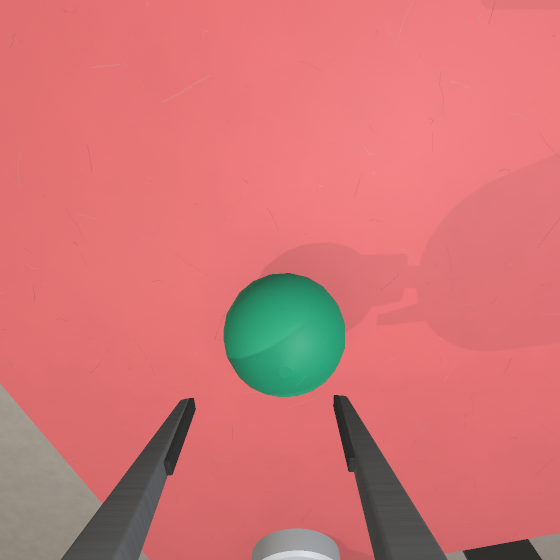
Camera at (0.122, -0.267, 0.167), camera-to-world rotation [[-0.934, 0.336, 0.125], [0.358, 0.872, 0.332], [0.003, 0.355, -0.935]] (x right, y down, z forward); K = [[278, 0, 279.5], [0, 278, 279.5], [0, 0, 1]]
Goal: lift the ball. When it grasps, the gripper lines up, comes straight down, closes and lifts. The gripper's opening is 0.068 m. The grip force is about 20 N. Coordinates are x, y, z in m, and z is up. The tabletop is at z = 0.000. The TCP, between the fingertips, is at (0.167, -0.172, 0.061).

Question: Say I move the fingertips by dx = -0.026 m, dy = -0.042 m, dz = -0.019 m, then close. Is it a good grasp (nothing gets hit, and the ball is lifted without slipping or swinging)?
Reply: No.

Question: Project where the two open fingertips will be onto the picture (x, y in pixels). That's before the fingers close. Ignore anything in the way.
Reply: (213, 296) and (351, 293)

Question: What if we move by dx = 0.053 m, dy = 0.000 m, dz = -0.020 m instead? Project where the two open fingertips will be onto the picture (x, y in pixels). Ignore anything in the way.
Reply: (123, 402) and (240, 399)

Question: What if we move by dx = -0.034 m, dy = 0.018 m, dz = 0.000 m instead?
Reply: (272, 410) and (408, 407)

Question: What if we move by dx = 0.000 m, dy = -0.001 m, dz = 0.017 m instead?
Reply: (183, 432) and (339, 428)

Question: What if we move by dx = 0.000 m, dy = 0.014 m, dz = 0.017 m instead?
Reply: (198, 453) and (348, 450)

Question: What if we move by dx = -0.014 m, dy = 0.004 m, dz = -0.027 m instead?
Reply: (233, 366) and (350, 364)

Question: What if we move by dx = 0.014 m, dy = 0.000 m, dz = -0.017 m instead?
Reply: (181, 386) and (303, 384)

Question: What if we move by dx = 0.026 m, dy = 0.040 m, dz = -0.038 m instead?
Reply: (203, 414) and (303, 411)
